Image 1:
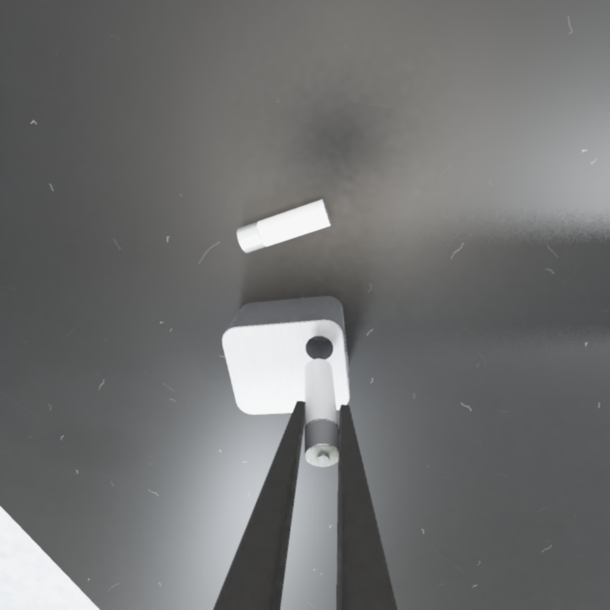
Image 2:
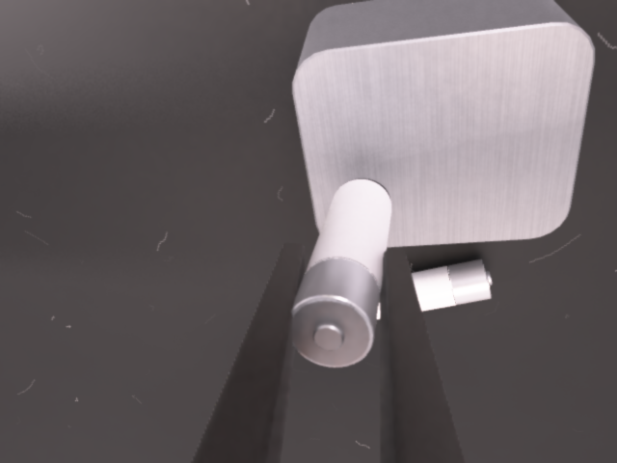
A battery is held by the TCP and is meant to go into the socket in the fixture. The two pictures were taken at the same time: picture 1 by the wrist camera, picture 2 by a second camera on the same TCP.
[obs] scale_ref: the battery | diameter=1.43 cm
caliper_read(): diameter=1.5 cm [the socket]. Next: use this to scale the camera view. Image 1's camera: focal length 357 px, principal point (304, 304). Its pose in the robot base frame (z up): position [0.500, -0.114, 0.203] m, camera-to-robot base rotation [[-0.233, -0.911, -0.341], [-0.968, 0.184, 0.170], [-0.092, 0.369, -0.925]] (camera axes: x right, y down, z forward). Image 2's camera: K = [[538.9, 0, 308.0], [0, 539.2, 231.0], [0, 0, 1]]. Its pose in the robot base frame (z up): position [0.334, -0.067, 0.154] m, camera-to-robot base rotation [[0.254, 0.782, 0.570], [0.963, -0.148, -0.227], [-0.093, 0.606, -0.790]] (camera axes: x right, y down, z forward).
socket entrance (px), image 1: (319, 348)
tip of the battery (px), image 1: (318, 369)
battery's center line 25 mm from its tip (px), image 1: (320, 406)
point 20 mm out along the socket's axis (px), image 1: (317, 368)
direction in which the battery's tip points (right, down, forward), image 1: [-0.01, -0.53, 0.85]
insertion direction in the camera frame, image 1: [0.09, -0.37, 0.92]
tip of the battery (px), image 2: (361, 206)
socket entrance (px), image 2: (362, 202)
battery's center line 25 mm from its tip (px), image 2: (348, 257)
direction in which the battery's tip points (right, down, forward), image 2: [0.19, -0.45, 0.87]
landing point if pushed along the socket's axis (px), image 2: (362, 182)
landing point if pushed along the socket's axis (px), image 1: (319, 358)
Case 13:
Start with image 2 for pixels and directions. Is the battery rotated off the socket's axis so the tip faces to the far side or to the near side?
far side
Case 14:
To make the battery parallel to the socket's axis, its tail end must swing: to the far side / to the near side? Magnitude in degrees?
far side, 10 deg
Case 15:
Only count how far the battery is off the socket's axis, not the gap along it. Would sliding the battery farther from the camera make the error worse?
No
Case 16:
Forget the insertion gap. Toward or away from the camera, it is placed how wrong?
Too much toward the camera
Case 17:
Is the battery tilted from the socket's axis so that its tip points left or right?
right
